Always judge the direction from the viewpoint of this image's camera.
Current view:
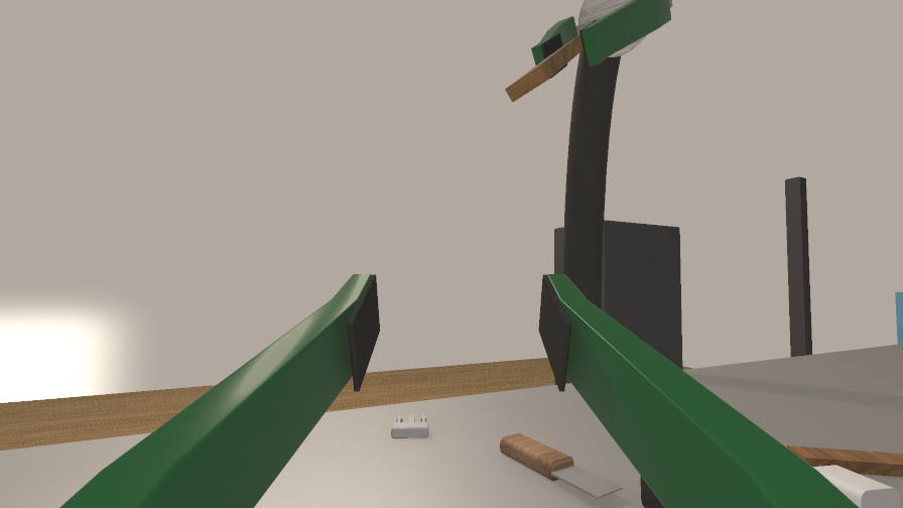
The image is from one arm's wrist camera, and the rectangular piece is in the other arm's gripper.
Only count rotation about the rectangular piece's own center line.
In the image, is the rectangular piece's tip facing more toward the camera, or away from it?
Toward

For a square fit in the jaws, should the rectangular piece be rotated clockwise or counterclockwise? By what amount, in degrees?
14.9° clockwise

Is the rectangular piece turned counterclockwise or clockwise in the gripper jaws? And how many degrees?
14.9° counterclockwise
